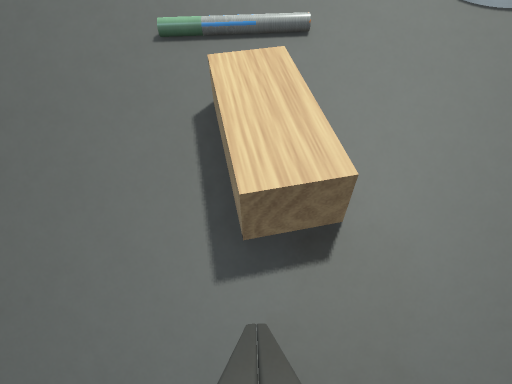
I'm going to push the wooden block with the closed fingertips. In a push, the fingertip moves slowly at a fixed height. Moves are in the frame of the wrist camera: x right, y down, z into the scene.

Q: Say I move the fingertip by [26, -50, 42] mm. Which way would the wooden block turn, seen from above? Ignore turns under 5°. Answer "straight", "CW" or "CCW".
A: CCW
